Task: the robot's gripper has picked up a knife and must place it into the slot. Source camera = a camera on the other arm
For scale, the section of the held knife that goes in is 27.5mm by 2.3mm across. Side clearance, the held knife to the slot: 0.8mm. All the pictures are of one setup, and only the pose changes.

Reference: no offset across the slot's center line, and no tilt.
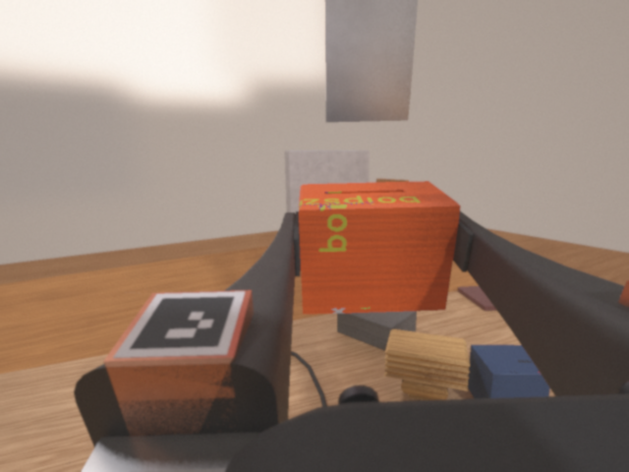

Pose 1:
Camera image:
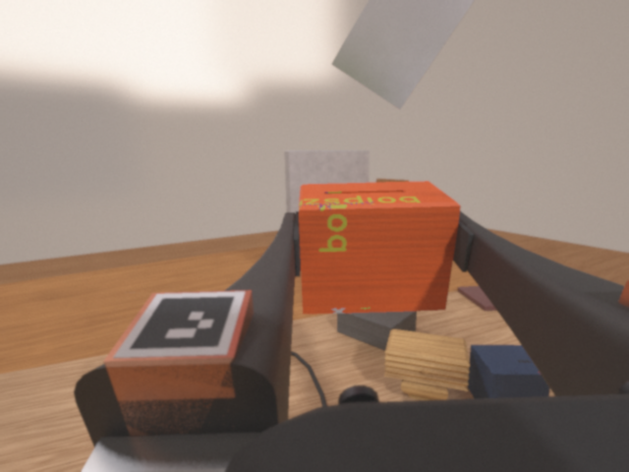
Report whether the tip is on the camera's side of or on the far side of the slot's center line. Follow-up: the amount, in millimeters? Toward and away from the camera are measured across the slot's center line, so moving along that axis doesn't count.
2 mm to the far side
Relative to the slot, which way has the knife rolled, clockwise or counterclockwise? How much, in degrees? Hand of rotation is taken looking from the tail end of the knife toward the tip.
18° clockwise
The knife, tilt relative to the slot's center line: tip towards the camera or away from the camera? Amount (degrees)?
9° towards
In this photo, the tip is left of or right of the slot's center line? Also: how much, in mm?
1 mm left
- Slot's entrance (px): [364, 191]
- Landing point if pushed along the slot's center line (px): [362, 189]
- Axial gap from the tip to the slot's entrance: 35 mm

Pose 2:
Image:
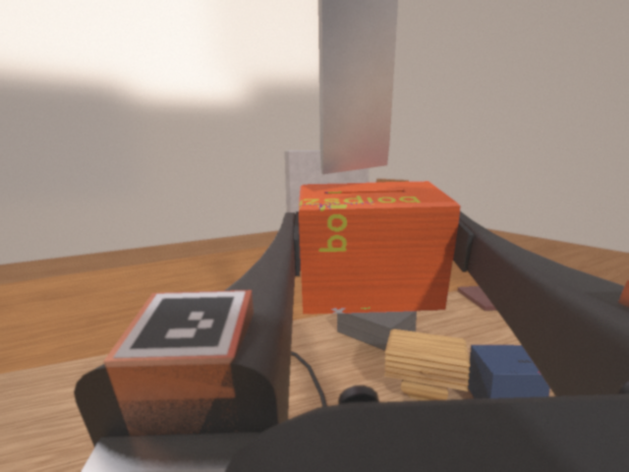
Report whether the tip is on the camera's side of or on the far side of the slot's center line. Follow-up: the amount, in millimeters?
1 mm to the far side
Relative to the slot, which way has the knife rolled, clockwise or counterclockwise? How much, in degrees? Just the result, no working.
27° counterclockwise
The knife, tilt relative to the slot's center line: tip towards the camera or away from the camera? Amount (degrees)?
0°
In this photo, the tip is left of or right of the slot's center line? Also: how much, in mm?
3 mm left
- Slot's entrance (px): [364, 191]
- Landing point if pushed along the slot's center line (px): [355, 190]
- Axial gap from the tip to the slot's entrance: 8 mm

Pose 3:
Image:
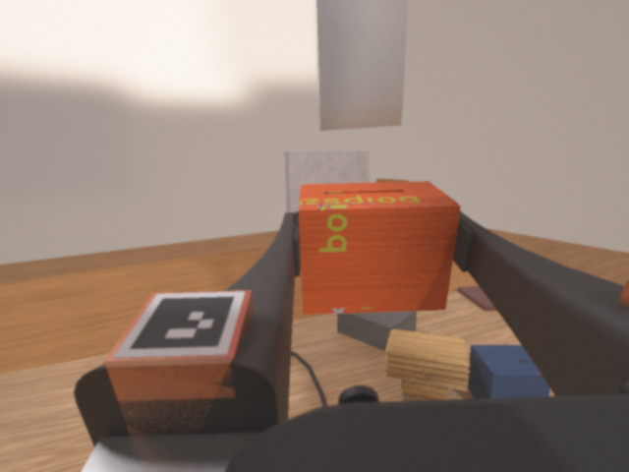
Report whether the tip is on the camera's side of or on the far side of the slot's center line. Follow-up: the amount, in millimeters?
7 mm to the camera's side
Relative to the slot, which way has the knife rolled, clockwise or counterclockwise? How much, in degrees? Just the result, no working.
13° counterclockwise
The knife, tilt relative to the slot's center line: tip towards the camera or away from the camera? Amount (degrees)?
1° towards
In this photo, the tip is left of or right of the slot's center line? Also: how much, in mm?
2 mm left
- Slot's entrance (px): [364, 191]
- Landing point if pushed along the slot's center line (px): [359, 196]
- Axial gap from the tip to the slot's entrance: 23 mm

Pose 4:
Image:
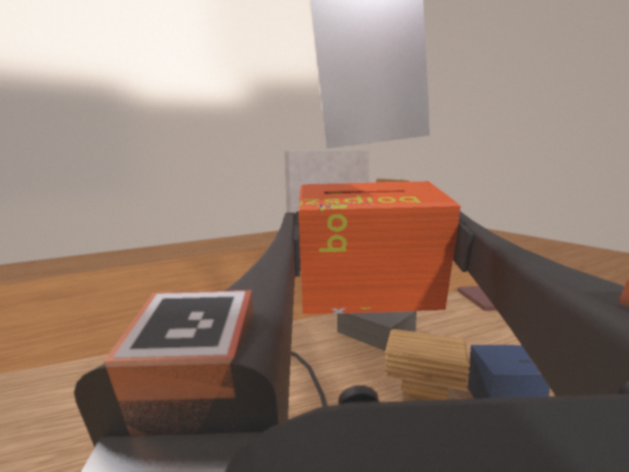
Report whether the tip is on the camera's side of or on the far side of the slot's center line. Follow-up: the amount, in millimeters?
28 mm to the camera's side
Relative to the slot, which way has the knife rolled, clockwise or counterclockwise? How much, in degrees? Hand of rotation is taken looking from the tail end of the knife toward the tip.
5° counterclockwise
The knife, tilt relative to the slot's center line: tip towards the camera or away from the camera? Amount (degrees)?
9° towards
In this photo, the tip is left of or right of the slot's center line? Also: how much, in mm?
4 mm right
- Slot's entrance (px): [364, 191]
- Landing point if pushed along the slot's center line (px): [374, 218]
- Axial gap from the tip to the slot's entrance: 21 mm

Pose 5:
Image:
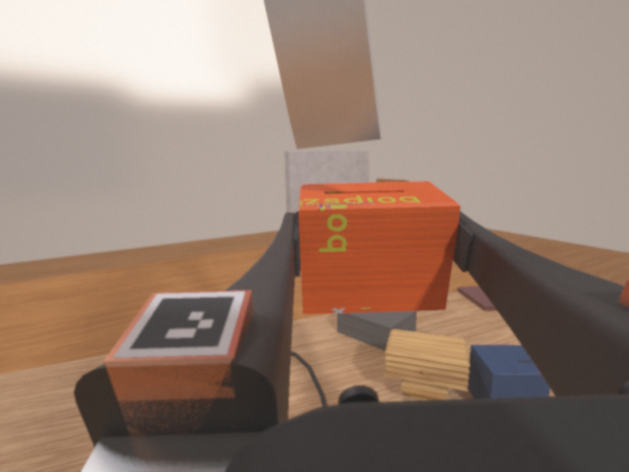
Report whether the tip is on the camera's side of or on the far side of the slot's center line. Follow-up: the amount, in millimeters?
15 mm to the camera's side
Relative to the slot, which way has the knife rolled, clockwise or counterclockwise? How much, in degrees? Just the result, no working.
25° clockwise
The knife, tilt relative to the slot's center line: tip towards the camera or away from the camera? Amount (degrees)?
3° away
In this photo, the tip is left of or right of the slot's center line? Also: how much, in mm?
9 mm left
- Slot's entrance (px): [364, 191]
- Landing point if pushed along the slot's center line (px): [336, 203]
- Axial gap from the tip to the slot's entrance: 19 mm

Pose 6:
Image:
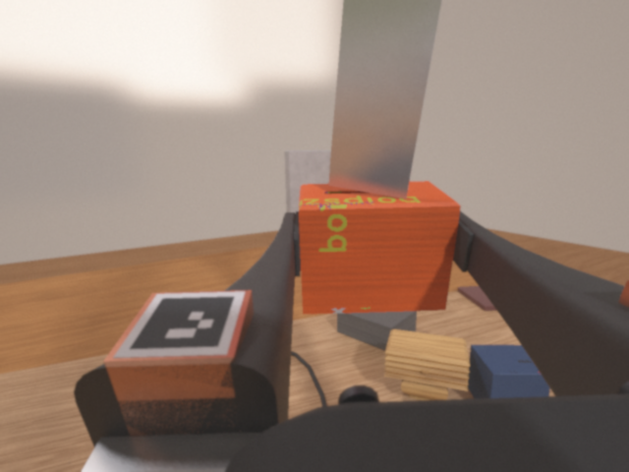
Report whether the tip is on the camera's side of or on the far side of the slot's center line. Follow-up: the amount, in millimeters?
5 mm to the camera's side
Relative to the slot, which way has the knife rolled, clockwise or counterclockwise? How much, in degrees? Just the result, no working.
23° clockwise
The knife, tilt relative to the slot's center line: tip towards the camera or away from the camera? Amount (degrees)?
1° away
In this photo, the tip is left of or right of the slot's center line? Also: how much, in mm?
1 mm right
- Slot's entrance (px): [364, 191]
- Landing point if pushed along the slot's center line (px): [366, 195]
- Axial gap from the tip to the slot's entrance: 1 mm

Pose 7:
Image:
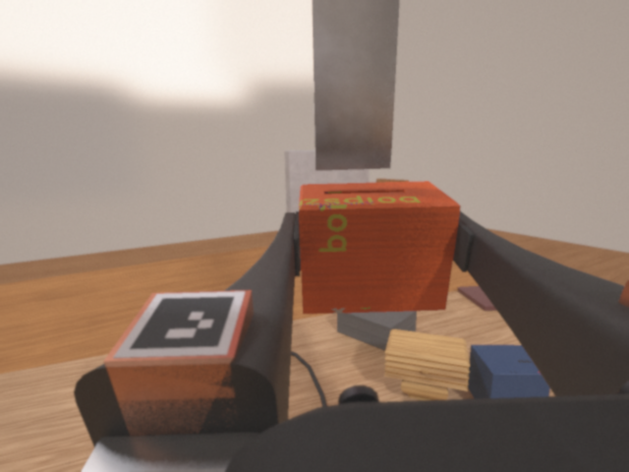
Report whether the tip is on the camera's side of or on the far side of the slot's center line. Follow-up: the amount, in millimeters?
4 mm to the far side
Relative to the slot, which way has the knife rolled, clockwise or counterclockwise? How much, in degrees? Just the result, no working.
1° counterclockwise
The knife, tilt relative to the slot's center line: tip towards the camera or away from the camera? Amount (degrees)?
2° towards
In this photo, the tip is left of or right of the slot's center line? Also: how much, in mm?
4 mm left
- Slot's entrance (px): [364, 191]
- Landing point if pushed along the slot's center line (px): [352, 188]
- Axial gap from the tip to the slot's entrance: 7 mm
